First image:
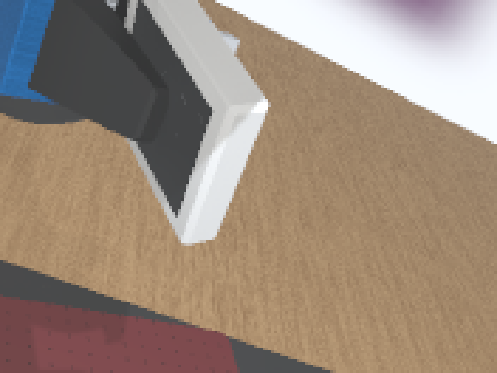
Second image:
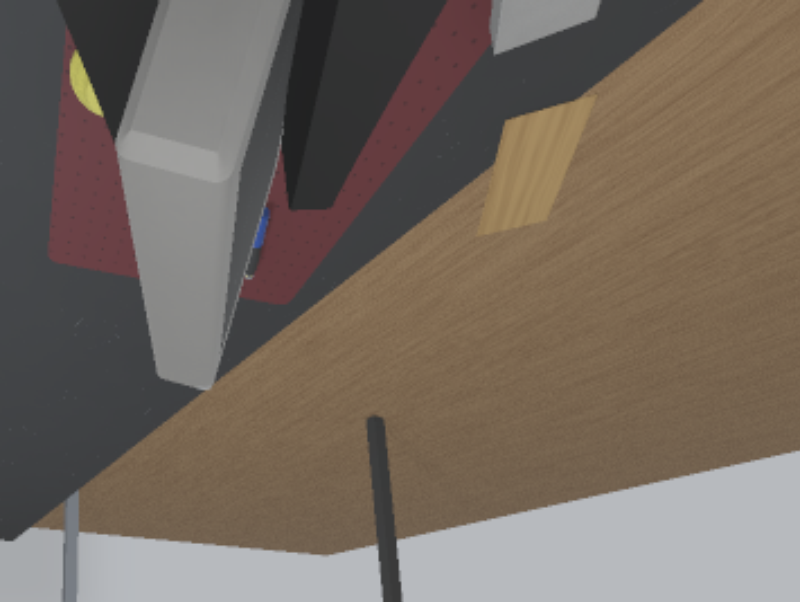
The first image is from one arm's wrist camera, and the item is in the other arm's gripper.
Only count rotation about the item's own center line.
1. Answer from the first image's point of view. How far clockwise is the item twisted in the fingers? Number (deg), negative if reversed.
-18

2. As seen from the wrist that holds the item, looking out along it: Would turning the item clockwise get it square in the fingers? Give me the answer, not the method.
no

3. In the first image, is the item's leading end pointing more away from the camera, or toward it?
toward
